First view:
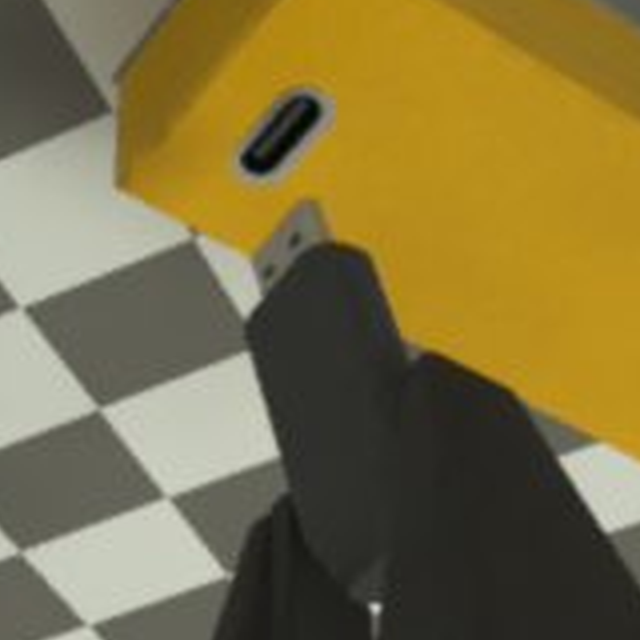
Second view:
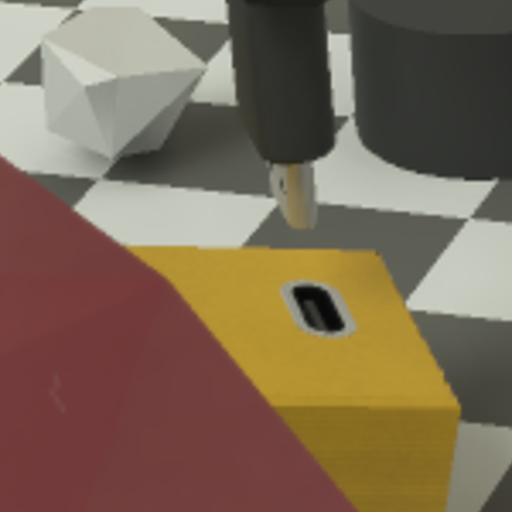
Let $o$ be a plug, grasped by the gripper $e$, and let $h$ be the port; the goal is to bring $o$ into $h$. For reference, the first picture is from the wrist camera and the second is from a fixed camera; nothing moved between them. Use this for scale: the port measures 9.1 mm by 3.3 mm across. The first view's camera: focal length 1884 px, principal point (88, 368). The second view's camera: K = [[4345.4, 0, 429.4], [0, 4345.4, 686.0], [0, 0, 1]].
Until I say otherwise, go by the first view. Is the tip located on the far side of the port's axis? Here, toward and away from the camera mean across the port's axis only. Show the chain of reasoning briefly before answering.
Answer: The first view: tip at (285, 231), port at (280, 135)
The second view: tip at (294, 208), port at (317, 309)
Let g be the gap along the axis, d the offset away from the first view's camera, and s the offset to the right in the first view
s ≈ -0.1 mm
In the first view it looks 7.6 mm out along the axis: 0.6 g + 0.8 d = 7.6
In the second view it looks 8.0 mm out along the axis: 0.91 g + 0.25 d - 0.33 s = 8.0
Solving: g = 7.7 mm, d = 3.7 mm
Answer: yes
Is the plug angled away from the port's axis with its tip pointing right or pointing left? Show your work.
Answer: Tip at (285, 231)
30 mm back along its center line: (384, 529)
If it were straight, that would be at (298, 510)
The difference has a component of 85.2 px right
At about 14.64 px/mm, that's 85.2 / 14.64 = 5.8 mm
Its back end leans asin(5.8 / 30) = 11° that way, so its tip points left
Answer: left
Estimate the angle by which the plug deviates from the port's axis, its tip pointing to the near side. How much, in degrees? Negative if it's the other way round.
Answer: 6
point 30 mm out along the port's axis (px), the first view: (293, 392)
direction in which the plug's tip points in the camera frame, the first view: [-0.16, -0.74, 0.66]
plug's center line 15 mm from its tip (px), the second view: (278, 43)
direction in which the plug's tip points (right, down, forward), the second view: [0.07, 0.82, 0.56]
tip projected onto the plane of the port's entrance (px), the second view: (284, 293)
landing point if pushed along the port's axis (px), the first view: (282, 172)
